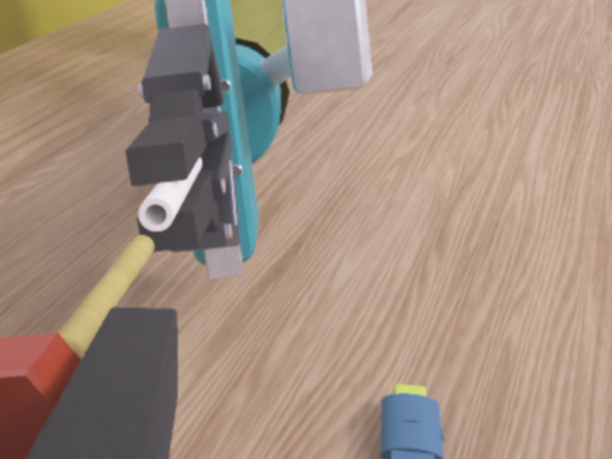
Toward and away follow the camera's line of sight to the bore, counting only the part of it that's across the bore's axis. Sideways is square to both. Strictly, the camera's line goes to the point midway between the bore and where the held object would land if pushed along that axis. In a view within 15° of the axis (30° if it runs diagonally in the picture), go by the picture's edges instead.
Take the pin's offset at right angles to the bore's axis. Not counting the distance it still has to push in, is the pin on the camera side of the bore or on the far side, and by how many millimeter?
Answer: On the far side, 3 mm.
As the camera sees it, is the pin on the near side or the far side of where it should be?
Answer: the far side
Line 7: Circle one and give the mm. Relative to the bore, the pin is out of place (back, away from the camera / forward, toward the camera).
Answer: Back, away from the camera, 3 mm
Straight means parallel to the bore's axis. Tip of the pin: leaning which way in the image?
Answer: Right
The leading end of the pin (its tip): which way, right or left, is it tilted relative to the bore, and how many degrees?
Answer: Right, 2°
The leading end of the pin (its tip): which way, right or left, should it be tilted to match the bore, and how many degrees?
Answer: Left, 2°
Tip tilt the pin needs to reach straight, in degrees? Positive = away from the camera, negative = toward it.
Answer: +2°
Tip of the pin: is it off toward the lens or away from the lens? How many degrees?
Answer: Toward the lens, 2°
